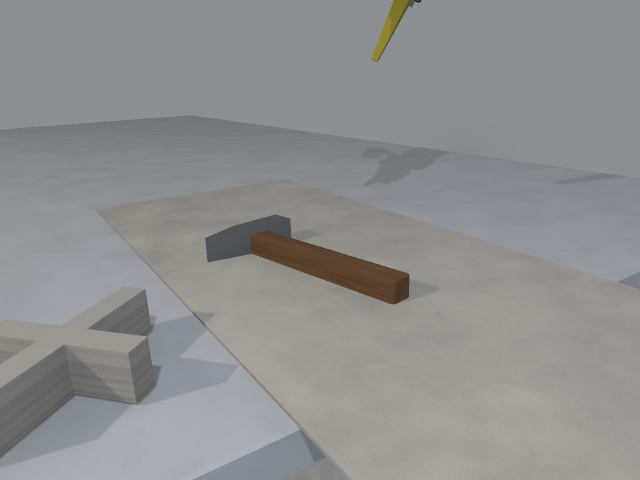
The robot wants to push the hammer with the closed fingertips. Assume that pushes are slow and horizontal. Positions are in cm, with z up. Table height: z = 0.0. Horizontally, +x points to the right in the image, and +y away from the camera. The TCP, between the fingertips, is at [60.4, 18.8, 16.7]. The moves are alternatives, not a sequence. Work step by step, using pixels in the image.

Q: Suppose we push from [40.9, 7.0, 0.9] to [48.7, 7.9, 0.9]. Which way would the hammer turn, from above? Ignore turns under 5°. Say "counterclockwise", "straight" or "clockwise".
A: Center of mass: [261, 238]
Path: [166, 255] to [256, 249]
Looking along the push, its line passes 2.3 cm right of the center of mass.
Pushing on the right turns it counterclockwise.
Answer: counterclockwise

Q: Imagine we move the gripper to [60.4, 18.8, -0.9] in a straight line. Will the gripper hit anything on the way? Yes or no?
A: Path of the gripper's tip: [374, 60] to [374, 228]
Height above the table: 16.7 cm to -0.9 cm
After 16.7 cm, a finger hits the table at [376, 221].
Answer: Yes

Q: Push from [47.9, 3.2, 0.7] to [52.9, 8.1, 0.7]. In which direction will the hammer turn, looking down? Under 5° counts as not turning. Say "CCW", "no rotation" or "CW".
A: Center of mass: [261, 238]
Path: [239, 271] to [302, 249]
Looking along the push, its line passes 4.3 cm right of the center of mass.
Pushing on the right turns it counterclockwise.
Answer: CCW

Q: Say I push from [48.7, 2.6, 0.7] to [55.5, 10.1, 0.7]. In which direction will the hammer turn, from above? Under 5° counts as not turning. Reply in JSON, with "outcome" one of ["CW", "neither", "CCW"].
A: Center of mass: [261, 238]
Path: [247, 273] to [331, 241]
Looking along the push, its line passes 5.0 cm right of the center of mass.
Pushing on the right turns it counterclockwise.
Answer: {"outcome": "CCW"}

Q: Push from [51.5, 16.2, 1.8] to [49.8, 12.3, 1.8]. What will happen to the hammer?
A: Center of mass: [261, 238]
Path: [291, 213] to [272, 225]
Looking along the push, its line passes 0.1 cm left of the center of mass.
That leaves almost no lever to turn it.
Answer: It slides along with almost no turn.

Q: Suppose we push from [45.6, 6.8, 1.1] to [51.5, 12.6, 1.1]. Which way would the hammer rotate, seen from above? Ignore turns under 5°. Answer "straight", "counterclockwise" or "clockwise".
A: Center of mass: [261, 238]
Path: [218, 252] to [290, 230]
Looking along the push, its line passes 0.1 cm right of the center of mass.
The fingertip meets that side 74° from head-on, so it slides along it, and the force ends up right of the center of mass.
That turns it counterclockwise.
Answer: counterclockwise
